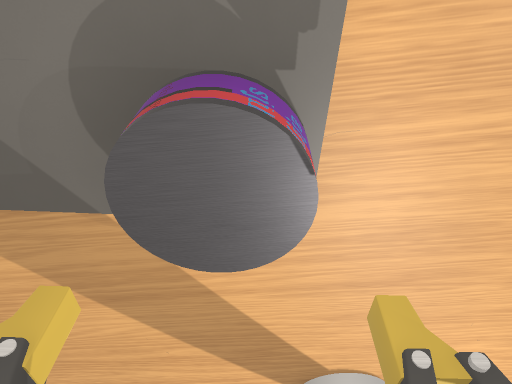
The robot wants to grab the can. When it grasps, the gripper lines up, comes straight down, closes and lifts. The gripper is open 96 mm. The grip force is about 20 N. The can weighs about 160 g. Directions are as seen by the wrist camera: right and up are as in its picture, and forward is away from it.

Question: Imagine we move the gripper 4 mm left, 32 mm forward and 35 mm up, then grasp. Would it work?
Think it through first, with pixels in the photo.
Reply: Open fingertips: [107, 192] and [334, 198]
Their height above the table: 28 mm
Way in: clear.
The fingers overlap it by 7 mm from their tips.
Width at the pads: 84 mm
Once gripped, the pads press on it head-on.
Weight: about 160 g
Center of mass: [217, 179], 1 mm horizontally from the middle of where it's gripped
The pads can hold that.
Answer: Yes.
